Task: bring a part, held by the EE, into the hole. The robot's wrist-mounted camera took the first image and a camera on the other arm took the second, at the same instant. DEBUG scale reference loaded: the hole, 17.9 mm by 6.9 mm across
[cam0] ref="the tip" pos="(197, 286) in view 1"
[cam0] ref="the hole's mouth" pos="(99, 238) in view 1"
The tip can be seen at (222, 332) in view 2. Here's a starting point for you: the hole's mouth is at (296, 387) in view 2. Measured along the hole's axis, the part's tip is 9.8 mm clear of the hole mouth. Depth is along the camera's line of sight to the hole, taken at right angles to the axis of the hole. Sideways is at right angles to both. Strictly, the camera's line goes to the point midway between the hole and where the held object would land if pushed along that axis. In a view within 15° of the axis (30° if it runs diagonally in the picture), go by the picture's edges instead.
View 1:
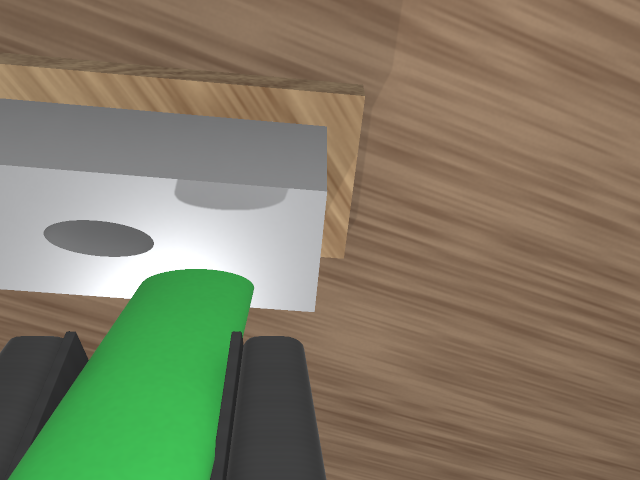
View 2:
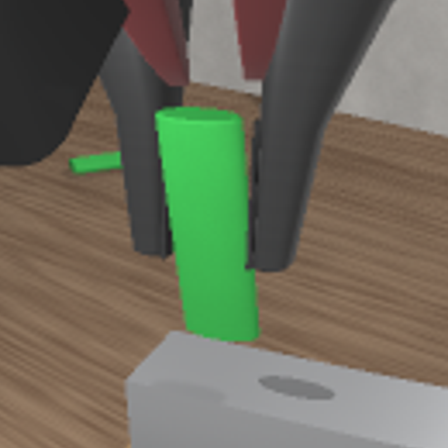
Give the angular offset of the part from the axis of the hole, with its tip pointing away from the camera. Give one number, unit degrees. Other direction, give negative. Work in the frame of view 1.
11
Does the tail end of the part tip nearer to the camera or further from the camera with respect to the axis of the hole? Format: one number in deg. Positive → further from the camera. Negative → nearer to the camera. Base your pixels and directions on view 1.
-11
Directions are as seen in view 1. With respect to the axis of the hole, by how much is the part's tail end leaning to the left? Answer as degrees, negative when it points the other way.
5
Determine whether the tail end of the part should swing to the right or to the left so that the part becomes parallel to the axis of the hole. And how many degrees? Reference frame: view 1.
5° right
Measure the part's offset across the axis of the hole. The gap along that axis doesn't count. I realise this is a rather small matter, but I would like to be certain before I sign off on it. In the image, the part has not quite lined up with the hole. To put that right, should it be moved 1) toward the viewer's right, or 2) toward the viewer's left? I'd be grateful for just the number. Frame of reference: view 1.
2
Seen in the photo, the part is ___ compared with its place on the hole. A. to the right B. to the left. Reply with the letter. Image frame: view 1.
A
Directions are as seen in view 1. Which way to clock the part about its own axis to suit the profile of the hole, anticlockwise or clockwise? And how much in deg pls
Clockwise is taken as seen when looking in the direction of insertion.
5° clockwise
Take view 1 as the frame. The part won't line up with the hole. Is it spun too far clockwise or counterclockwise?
It's spun 5° too far counterclockwise.
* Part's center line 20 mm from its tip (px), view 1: (164, 358)
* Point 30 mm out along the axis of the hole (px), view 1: (13, 373)
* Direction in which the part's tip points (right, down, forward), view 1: [-0.01, -0.35, 0.94]
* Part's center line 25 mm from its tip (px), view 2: (212, 240)
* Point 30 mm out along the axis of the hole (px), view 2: (301, 265)
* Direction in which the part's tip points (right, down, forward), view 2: [0.04, 0.80, 0.60]
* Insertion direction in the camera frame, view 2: [-0.03, 0.90, 0.43]
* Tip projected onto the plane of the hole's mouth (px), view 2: (223, 369)
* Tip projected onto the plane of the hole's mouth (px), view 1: (209, 250)
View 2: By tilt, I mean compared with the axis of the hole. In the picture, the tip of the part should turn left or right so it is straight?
left
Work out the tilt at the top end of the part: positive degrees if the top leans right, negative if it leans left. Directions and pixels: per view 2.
-4°
